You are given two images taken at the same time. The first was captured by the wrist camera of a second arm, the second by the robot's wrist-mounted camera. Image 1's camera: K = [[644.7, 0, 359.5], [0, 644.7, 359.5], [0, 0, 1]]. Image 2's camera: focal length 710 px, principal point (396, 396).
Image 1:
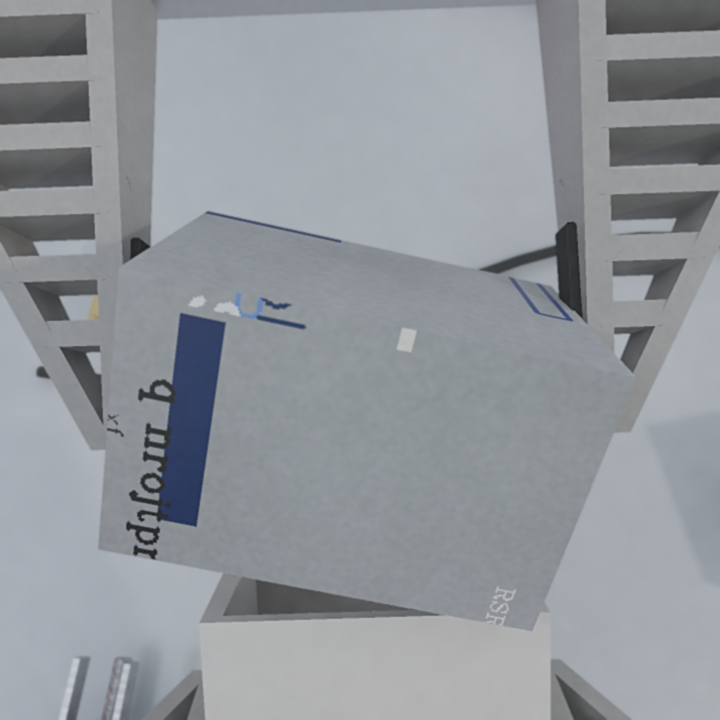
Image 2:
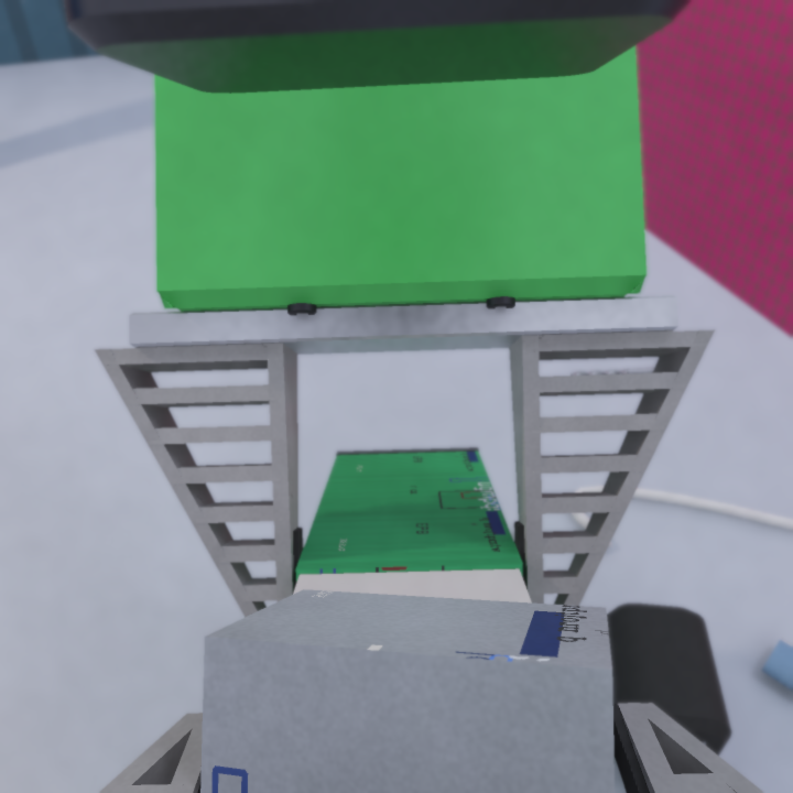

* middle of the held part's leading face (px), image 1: (329, 507)
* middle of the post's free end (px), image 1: (372, 570)
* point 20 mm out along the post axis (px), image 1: (367, 413)
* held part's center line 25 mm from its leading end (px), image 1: (375, 311)
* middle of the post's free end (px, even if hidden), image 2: (411, 684)
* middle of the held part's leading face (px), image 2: (446, 702)
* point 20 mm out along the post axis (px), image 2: (413, 776)
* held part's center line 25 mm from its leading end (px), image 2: (400, 781)
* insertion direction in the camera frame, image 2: [0.01, -0.18, 0.98]
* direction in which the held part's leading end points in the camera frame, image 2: [0.26, 0.08, 0.96]
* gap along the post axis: 9.4 mm
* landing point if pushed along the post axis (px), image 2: (443, 665)
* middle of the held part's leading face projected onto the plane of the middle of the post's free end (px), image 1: (332, 582)
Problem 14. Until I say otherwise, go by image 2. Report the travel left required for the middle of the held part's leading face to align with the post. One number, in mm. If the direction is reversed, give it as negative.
5.0
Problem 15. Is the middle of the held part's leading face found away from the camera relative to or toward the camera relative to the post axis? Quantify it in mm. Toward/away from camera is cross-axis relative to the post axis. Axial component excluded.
toward, 3.0 mm
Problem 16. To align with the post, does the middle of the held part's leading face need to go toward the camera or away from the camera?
away
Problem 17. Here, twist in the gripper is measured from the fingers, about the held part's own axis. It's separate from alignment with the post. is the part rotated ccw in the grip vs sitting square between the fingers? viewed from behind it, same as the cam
no
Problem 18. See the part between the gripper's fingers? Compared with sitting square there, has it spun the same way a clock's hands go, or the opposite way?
It has spun the same way as a clock's hands, by 2°.
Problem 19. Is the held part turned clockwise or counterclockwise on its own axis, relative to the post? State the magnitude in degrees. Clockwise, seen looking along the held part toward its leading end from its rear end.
0°
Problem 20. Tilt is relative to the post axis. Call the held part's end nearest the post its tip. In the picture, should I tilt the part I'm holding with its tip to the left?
Yes
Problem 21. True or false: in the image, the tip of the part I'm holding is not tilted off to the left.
True
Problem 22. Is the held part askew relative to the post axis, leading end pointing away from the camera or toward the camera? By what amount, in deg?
away, 16°
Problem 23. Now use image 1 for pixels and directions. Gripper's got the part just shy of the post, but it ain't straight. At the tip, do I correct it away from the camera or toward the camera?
Toward
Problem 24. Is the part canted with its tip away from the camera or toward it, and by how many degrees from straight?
Tip away from the camera, 16°
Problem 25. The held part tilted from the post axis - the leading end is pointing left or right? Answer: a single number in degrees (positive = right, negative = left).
-14
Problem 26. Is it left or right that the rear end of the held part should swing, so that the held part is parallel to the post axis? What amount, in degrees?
left, 14°
